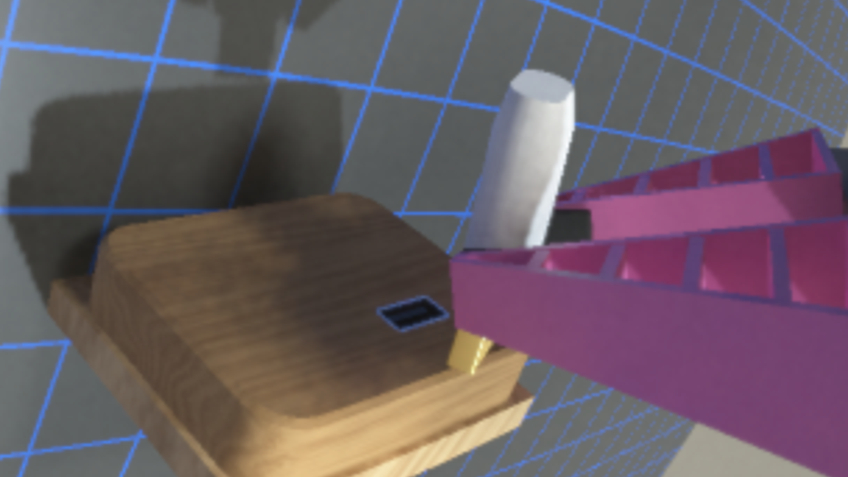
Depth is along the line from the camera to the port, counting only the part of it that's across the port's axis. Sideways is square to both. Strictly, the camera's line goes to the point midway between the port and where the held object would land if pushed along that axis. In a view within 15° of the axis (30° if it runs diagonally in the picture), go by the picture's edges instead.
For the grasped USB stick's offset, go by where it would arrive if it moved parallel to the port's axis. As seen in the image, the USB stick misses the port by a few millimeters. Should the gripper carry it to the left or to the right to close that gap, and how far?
To the left, 11.4 mm
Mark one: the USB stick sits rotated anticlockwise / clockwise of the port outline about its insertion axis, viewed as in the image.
anticlockwise
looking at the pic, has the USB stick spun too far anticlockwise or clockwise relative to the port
anticlockwise
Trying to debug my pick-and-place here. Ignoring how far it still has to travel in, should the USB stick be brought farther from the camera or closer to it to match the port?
Farther
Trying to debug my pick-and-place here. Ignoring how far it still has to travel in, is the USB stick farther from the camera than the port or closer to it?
Closer
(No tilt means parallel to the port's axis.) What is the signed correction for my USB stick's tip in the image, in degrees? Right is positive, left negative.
-5°
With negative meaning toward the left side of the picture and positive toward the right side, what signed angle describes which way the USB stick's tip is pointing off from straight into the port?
+5°
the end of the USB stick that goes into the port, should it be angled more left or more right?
left
